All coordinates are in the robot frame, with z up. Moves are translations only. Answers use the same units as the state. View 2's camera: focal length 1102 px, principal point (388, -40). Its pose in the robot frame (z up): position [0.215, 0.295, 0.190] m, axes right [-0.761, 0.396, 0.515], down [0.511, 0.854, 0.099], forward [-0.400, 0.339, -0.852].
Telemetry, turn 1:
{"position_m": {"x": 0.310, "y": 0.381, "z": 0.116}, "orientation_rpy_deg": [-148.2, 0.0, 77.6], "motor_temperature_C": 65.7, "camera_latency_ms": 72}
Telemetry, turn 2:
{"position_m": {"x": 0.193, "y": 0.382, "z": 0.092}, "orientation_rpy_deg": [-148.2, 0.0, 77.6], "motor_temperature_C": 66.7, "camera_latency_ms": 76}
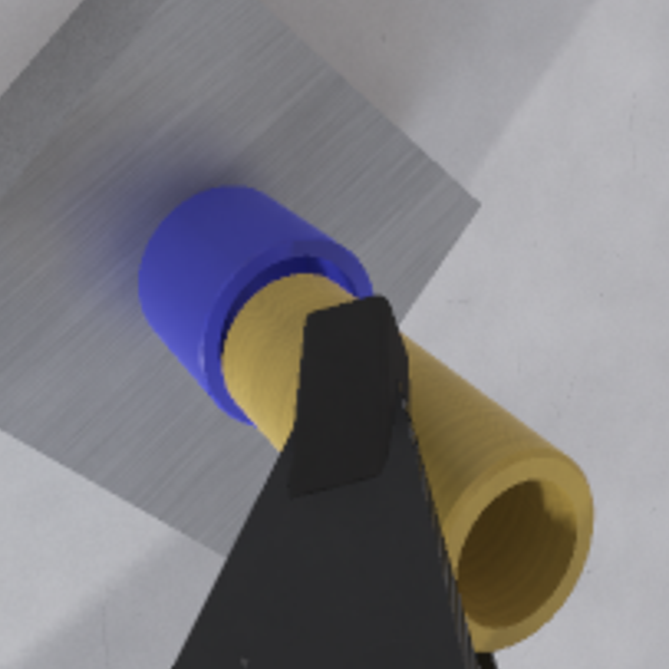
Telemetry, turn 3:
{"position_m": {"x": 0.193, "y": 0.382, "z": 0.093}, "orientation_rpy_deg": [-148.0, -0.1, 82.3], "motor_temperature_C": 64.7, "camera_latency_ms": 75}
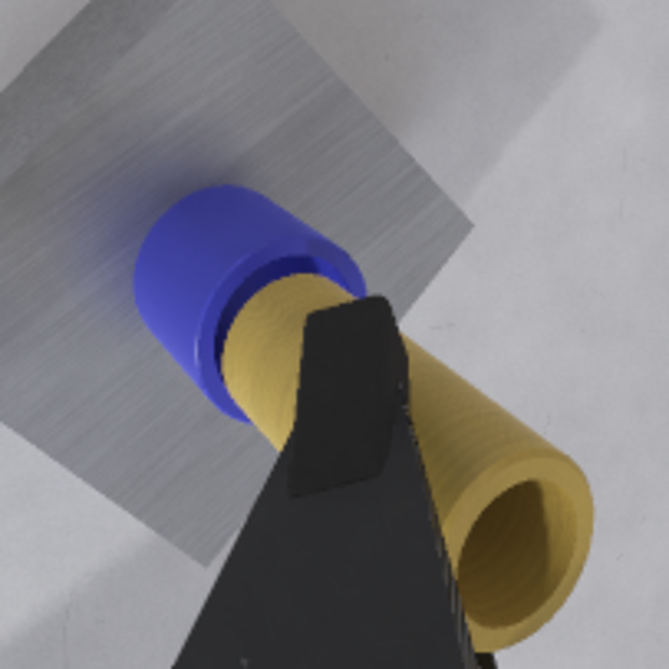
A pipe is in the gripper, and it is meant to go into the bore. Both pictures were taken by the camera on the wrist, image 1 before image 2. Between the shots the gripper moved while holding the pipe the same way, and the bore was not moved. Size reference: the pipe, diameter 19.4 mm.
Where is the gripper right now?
{"x": 0.193, "y": 0.382, "z": 0.093}

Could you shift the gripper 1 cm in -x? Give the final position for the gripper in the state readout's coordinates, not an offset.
{"x": 0.183, "y": 0.382, "z": 0.093}

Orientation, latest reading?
[-148.0, -0.1, 82.3]

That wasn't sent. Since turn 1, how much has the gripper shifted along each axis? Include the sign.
{"x": -0.117, "y": 0.001, "z": -0.023}
